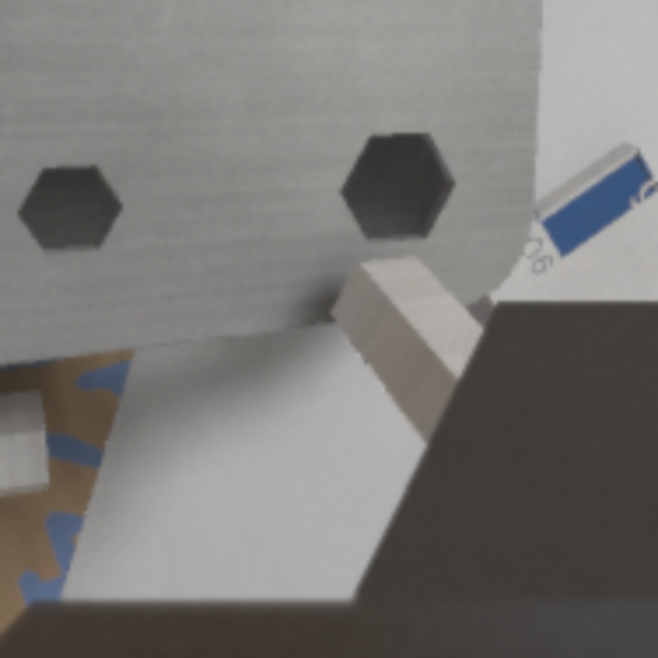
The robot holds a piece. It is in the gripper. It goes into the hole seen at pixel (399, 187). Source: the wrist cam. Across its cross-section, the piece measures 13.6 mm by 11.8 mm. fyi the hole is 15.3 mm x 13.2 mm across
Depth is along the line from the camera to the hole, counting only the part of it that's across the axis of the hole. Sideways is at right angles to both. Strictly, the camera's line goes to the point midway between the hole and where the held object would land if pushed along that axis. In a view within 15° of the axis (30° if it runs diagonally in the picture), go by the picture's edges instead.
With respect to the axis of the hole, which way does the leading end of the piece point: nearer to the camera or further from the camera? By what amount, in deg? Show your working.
Leading end at (387, 306)
20 mm back along its center line: (443, 374)
If it were straight, that would be at (467, 353)
The difference has a component of 10.2 px nearer to the camera
At about 7.86 px/mm, that's 10.2 / 7.86 = 1.3 mm
Its back end leans asin(1.3 / 20) = 4° that way, so its leading end points further from the camera
Final answer: 4 degrees further
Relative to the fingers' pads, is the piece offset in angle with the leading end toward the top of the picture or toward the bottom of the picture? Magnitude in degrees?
8 degrees up
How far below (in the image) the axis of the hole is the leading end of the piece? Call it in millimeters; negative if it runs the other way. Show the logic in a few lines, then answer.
Leading end at (387, 306), hole at (399, 187)
Gap along the axis ≈ 4.9 mm
Pushed straight in, it lands at (369, 296)
Its miss has a component of 109.8 px toward the bottom of the picture
Scale that way ≈ 8.32 px/mm
Offset = 109.8 / 8.32 = 13.2 mm
Final answer: 13.2
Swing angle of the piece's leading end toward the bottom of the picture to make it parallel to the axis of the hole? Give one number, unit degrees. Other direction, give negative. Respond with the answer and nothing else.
9
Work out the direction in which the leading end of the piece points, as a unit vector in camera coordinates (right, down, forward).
[-0.47, -0.33, 0.82]
